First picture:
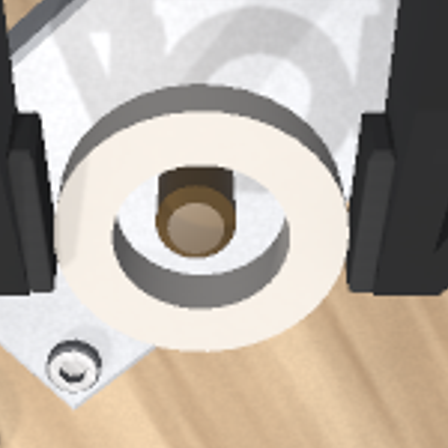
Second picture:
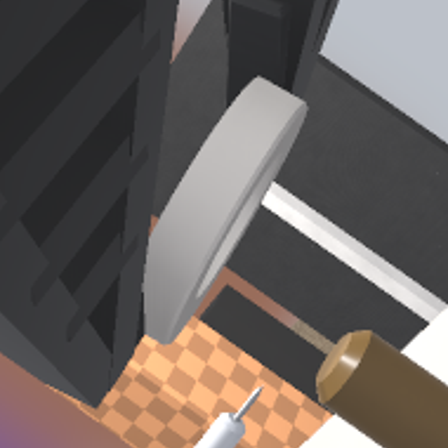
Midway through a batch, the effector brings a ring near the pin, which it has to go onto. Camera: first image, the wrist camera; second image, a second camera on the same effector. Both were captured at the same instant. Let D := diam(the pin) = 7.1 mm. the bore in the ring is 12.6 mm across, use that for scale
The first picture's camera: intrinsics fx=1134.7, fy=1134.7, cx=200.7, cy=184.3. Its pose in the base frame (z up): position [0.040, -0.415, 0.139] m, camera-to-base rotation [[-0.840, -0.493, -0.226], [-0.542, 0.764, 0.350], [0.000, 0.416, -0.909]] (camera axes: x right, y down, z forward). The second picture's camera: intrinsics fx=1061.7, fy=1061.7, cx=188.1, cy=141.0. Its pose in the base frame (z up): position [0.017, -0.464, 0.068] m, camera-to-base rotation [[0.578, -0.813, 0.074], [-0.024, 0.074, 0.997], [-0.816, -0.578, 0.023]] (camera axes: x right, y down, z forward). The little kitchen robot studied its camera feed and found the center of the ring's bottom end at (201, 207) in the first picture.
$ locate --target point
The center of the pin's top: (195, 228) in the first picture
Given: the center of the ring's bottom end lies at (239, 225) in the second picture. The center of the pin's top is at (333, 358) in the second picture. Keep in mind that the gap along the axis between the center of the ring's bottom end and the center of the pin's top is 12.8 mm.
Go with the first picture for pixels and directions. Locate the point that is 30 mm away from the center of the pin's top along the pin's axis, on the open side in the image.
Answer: (193, 443)
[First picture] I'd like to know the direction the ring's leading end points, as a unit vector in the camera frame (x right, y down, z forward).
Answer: [0.00, -0.55, 0.84]
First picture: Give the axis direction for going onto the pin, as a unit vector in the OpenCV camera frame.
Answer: [0.00, -0.42, 0.91]
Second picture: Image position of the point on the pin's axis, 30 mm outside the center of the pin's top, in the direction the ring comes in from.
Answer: (32, 143)
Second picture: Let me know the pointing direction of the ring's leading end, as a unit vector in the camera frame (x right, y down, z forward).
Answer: [0.86, 0.50, -0.14]
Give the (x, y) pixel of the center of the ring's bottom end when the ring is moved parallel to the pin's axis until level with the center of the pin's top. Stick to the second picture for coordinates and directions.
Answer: (379, 325)
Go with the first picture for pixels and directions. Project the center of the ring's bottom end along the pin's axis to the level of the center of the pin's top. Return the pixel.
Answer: (201, 141)
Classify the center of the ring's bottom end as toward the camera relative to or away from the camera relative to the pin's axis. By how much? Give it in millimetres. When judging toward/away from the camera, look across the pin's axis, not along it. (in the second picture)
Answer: toward, 7 mm
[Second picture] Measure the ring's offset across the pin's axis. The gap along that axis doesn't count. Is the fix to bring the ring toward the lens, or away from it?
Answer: Away from the lens, 7 mm.
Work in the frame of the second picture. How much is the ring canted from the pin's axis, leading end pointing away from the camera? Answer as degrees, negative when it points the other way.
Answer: -7.3
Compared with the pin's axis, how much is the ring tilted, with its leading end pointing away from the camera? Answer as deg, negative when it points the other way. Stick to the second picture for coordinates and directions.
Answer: -7.3
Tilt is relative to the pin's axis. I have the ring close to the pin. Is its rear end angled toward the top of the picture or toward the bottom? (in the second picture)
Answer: Bottom
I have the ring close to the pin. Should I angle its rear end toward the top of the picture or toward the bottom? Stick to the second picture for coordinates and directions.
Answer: Top
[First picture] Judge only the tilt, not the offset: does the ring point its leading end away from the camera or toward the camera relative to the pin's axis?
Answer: toward
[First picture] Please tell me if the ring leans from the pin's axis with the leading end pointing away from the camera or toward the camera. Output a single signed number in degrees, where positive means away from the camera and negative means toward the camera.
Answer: -8.7
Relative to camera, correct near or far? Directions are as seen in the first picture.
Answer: Far
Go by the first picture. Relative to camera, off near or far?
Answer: Near
